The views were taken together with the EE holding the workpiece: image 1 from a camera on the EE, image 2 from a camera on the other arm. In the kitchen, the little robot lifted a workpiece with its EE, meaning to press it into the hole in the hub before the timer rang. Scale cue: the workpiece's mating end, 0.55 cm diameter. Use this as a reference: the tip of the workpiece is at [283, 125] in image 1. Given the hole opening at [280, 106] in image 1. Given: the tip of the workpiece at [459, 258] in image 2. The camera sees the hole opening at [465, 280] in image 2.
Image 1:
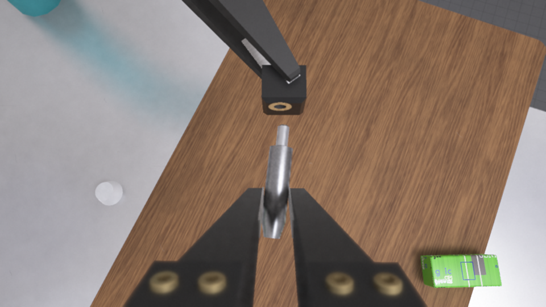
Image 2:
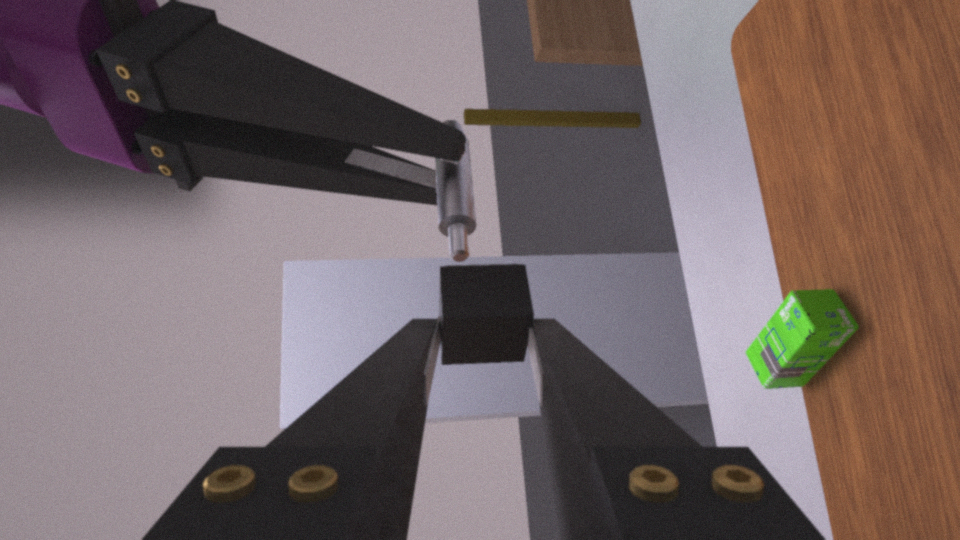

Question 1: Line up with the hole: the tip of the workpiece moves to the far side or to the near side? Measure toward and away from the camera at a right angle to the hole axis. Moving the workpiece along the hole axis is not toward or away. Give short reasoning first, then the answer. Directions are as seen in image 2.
Image 2: leading end at [459, 258], hole at [465, 280]
Image 1: leading end at [283, 125], hole at [280, 106]
Let g be the gap along the axis, d the offset away from image 2's camera, and s the offset to the right in image 2
s ≈ -1.0 mm
In image 2 it looks 6.4 mm out along the axis: 0.78 g - 0.63 d = 6.4
In image 1 it looks 1.8 mm across the axis (right is positive): 0.99 d - 0.1 s = 1.8
Solving: g = 9.6 mm, d = 1.7 mm
Answer: Near side

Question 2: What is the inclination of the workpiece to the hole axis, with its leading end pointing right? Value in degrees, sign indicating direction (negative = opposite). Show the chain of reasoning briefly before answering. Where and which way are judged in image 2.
Leading end at [459, 258]
30 mm back along its center line: [453, 177]
If it were straight, that would be at [453, 184]
The difference has a component of 0.8 px right
At about 3.26 px/mm, that's 0.8 / 3.26 = 0.2 mm
Its back end leans asin(0.2 / 30) = 0° that way
Answer: 0
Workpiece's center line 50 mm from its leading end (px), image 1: [272, 234]
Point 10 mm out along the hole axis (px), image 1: [279, 126]
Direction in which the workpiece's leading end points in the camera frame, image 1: [0.11, -0.97, 0.21]
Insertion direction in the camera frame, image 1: [0.01, -0.98, 0.21]
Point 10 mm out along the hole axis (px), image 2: [462, 252]
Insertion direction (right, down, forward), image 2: [0.09, 0.76, -0.64]
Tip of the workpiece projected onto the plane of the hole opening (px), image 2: [462, 285]
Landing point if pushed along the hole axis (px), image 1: [283, 106]
